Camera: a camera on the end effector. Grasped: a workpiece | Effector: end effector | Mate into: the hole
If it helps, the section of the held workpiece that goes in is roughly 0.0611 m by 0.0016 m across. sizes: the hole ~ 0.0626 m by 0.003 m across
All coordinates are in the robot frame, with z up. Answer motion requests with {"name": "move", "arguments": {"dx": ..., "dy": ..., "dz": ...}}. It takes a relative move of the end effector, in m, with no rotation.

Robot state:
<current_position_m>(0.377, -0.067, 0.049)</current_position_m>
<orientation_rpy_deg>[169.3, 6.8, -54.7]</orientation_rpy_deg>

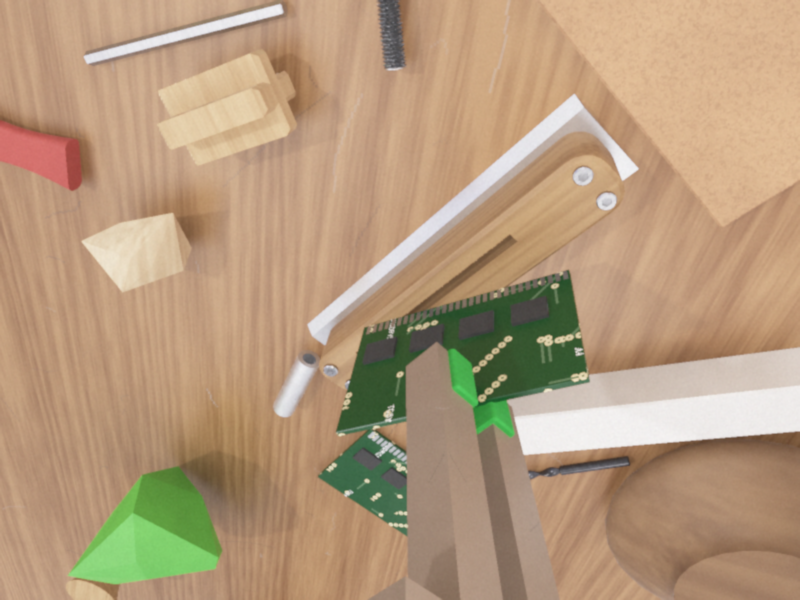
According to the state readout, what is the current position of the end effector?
(0.377, -0.067, 0.049)
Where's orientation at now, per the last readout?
[169.3, 6.8, -54.7]
